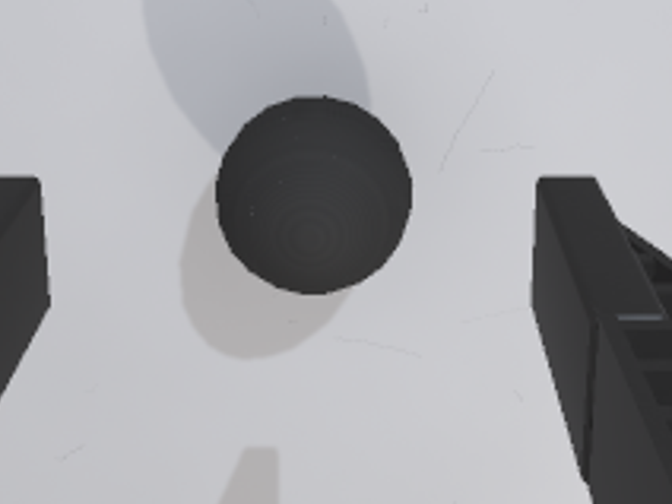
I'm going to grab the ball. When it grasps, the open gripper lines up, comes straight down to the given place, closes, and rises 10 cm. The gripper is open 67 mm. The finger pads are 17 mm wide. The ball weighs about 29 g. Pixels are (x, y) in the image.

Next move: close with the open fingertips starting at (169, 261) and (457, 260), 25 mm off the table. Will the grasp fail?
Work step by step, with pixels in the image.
Way in: clear.
The fingers overlap it by 19 mm from their tips.
Width at the pads: 41 mm
Once gripped, the pads press on it about 20° from head-on.
Weight: about 29 g
Center of mass: (314, 193), 15 mm horizontally from the middle of where it's gripped
The pads can hold that.
Answer: No.
